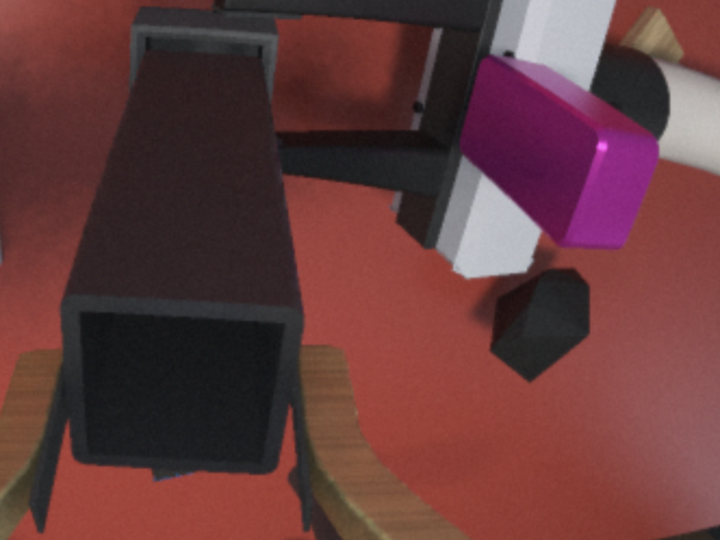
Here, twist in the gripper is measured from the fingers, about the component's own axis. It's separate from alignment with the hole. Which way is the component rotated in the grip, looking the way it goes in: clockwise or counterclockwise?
clockwise

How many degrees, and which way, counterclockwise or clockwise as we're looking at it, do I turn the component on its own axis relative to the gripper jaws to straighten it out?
6 degrees counterclockwise

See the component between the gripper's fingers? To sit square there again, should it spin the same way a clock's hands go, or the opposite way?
It should spin the opposite way to a clock's hands, by 6°.
